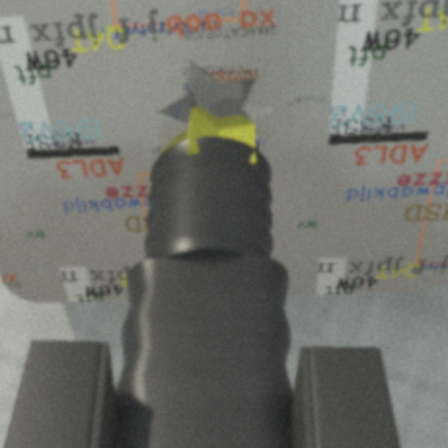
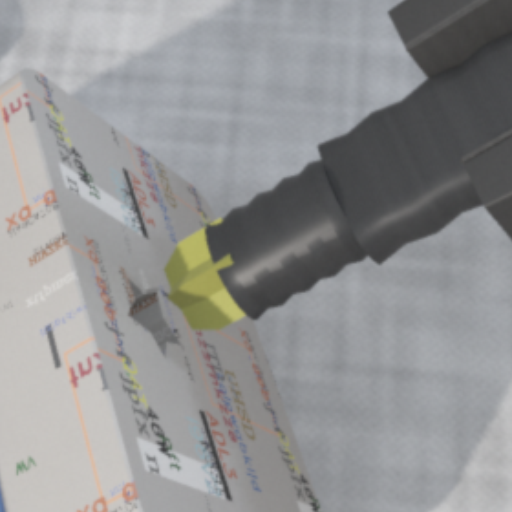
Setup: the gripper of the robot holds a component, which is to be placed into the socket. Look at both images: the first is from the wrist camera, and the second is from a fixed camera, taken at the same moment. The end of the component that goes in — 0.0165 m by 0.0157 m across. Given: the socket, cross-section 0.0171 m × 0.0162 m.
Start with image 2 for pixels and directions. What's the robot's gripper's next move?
It's lined up and straight, so slide it straight in.
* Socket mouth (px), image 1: (212, 112)
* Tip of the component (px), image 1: (212, 135)
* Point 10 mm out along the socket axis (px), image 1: (211, 151)
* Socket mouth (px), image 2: (154, 316)
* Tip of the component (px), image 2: (182, 299)
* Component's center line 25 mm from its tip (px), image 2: (306, 228)
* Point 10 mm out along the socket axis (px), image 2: (201, 288)
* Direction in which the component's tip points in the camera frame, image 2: [-0.81, 0.48, 0.33]
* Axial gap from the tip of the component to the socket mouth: 5.9 mm
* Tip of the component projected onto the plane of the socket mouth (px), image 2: (154, 316)
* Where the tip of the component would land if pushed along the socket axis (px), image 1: (212, 112)
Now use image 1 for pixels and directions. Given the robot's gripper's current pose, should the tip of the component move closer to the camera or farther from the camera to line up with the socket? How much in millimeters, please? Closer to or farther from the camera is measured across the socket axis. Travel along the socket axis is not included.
0.1 mm closer
